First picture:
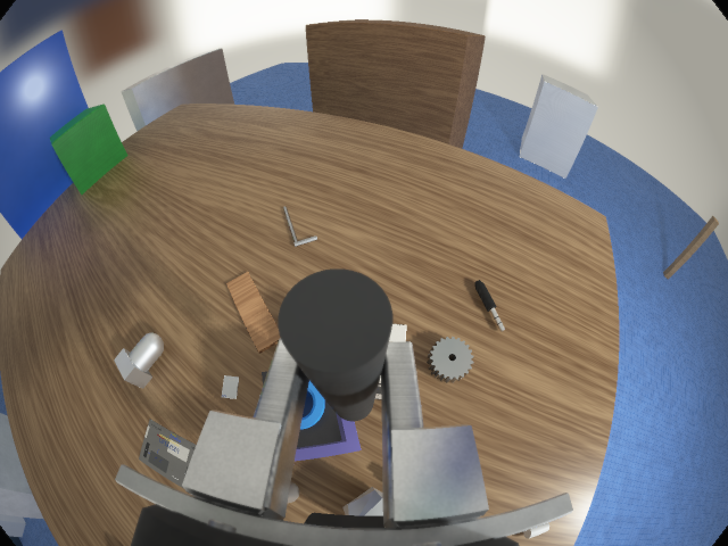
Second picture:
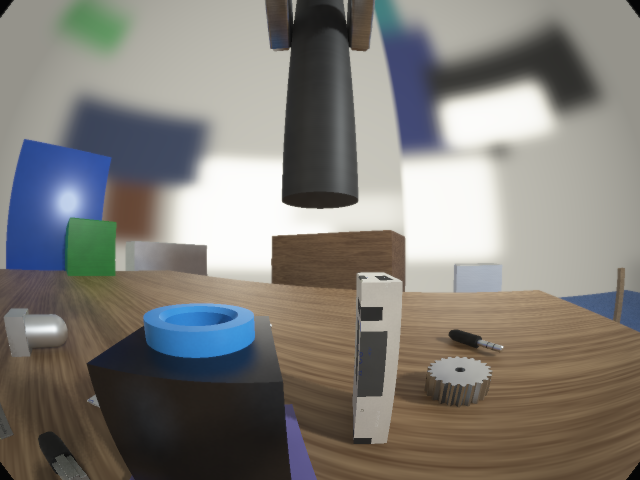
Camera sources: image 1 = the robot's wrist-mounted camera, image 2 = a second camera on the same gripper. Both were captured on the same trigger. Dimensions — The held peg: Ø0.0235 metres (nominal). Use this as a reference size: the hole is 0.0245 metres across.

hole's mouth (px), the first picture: [296, 401]
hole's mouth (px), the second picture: [198, 314]
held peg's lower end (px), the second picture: [319, 201]

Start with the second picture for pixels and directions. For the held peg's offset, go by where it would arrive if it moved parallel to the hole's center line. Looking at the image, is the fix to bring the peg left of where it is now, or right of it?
The fix is to bring it left.

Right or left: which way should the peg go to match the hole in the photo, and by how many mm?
Left, 39 mm
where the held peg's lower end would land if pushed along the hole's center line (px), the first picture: [354, 409]
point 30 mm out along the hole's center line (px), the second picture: [197, 227]
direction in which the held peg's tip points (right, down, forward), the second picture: [0.00, 1.00, -0.06]
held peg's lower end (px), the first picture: [352, 401]
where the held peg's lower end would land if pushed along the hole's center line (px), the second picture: [319, 323]
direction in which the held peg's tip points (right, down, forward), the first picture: [0.00, 0.58, 0.81]

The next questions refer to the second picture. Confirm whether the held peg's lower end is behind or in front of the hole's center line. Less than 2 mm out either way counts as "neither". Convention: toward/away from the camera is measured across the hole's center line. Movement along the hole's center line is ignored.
in front

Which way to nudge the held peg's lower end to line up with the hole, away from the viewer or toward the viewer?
away
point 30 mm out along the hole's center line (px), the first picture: [285, 394]
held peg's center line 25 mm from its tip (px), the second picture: [319, 129]
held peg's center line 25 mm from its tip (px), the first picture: [351, 393]
